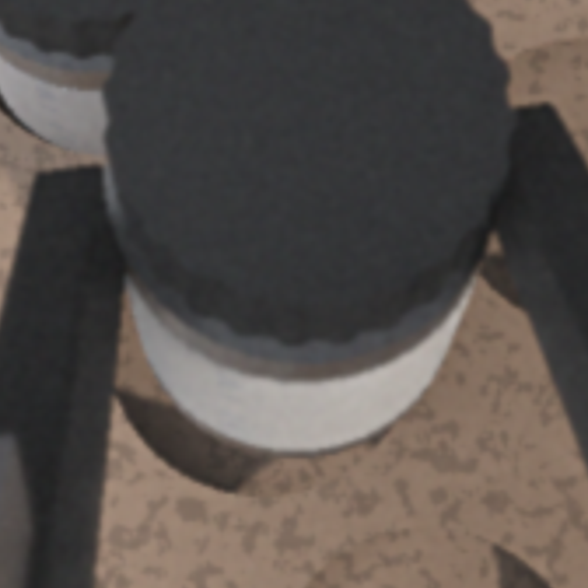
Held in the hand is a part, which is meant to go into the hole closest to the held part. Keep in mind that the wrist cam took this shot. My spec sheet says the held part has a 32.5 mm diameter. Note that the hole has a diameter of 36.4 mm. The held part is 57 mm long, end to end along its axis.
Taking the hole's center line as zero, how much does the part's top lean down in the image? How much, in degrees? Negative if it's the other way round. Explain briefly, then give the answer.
Bottom at x=294, y=305
50 mm back along its center line: x=306, y=138
If it were straight, that would be at x=314, y=198
The difference has a component of 60.7 px up in the image
At about 12.52 px/mm, that's 60.7 / 12.52 = 4.8 mm
Its top leans asin(4.8 / 50) = 6° that way, so its bottom points down in the image
Final answer: -6
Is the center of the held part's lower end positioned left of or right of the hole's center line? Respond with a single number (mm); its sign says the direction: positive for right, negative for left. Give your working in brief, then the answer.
Bottom at x=294, y=305, hole at x=262, y=336
Gap along the axis ≈ 22.2 mm
Pushed straight in, it lands at x=288, y=336
Its miss has a component of 25.6 px right
Scale that way ≈ 8.62 px/mm
Offset = 25.6 / 8.62 = 3.0 mm
Final answer: 3.0
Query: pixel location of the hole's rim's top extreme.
x=263, y=183
